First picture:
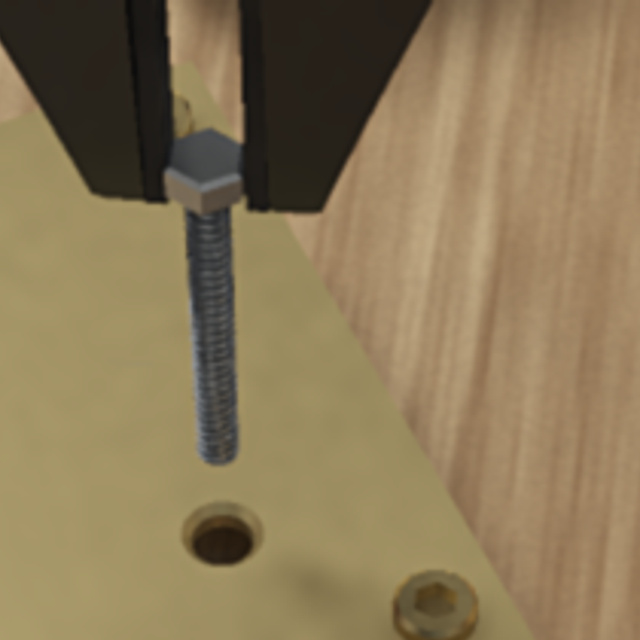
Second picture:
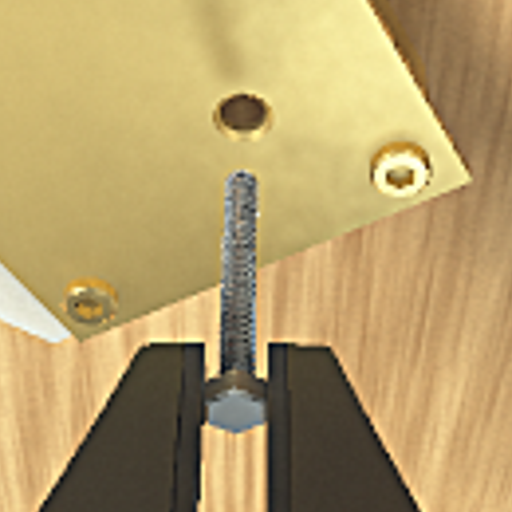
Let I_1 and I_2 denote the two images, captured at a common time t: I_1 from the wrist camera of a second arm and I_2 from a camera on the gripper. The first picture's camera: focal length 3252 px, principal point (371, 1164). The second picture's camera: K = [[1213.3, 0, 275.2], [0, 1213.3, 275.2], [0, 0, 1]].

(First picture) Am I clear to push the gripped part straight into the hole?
Yes. It's lined up and straight, so slide it straight in.
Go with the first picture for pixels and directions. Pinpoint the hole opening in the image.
(222, 534)
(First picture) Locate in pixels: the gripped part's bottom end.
(218, 451)
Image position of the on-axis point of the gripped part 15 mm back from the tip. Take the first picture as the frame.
(211, 296)
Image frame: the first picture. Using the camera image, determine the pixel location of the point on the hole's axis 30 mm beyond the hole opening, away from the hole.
(208, 228)
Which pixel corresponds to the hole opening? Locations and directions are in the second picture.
(243, 118)
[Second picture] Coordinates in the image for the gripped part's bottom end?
(241, 181)
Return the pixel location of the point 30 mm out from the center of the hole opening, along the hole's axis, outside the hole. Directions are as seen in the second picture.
(236, 349)
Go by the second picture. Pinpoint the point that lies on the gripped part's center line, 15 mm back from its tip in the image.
(238, 298)
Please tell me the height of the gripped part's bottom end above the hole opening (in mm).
9.2 mm
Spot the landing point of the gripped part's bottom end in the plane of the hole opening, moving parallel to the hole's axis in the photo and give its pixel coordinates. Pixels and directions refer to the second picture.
(243, 120)
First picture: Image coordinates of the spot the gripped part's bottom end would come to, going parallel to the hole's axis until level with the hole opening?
(222, 536)
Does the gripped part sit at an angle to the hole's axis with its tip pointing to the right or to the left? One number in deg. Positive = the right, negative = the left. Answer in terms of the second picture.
-0.1
